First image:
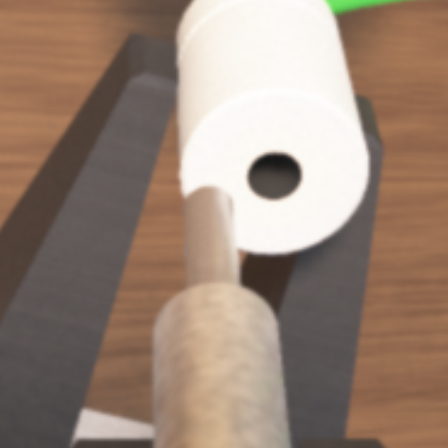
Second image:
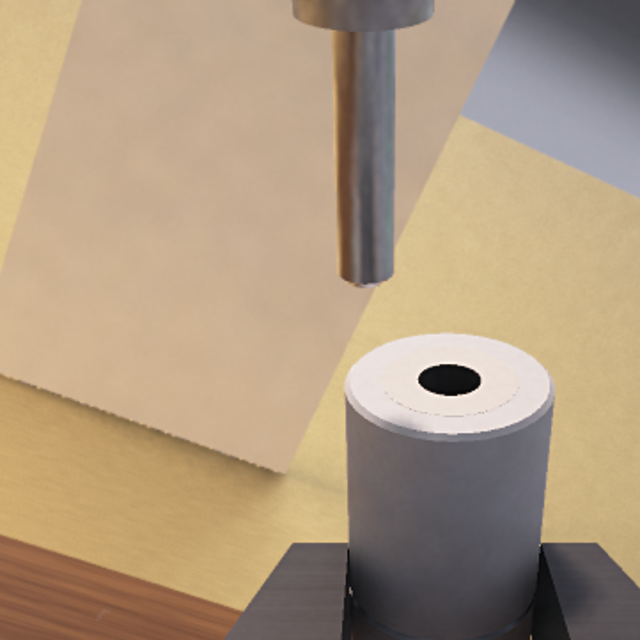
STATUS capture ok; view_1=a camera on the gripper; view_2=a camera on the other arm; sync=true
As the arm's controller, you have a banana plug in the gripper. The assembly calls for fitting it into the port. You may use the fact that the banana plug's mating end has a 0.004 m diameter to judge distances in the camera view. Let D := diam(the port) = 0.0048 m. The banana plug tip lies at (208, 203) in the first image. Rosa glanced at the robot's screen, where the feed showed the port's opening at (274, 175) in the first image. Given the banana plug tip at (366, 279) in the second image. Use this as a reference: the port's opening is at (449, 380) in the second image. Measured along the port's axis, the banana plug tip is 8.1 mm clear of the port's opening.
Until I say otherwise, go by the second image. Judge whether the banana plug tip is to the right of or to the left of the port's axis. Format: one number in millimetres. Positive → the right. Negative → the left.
-6.1
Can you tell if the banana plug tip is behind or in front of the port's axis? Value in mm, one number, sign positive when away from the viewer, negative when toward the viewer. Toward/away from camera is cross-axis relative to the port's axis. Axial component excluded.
0.1
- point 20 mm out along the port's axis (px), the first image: (292, 306)
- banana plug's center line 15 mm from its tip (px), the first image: (214, 310)
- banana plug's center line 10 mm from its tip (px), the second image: (364, 139)
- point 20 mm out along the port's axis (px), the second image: (459, 110)
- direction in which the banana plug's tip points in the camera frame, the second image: [0.00, 0.80, 0.60]
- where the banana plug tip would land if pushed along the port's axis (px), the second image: (367, 378)
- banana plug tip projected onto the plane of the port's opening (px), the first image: (205, 155)
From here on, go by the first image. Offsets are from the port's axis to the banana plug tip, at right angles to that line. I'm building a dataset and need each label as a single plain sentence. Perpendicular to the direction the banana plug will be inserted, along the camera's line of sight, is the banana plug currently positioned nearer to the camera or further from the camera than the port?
It is positioned nearer to the camera.
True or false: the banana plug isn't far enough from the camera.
True
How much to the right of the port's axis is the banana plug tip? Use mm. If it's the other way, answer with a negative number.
-5.5
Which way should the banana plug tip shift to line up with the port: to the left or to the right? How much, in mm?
5.5 mm right
